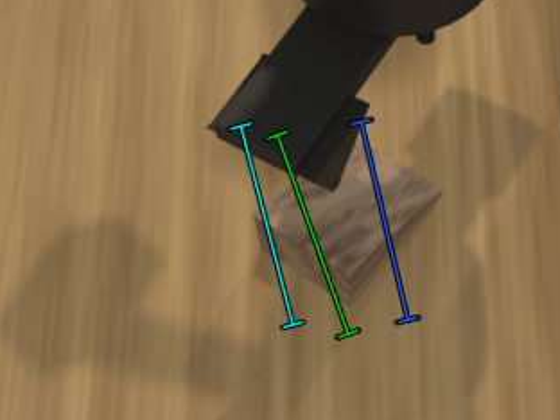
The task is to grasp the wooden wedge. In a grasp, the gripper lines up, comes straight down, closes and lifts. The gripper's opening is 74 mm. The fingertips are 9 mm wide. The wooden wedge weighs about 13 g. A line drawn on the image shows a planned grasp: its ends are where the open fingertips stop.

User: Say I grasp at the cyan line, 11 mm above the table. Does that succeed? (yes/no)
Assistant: no
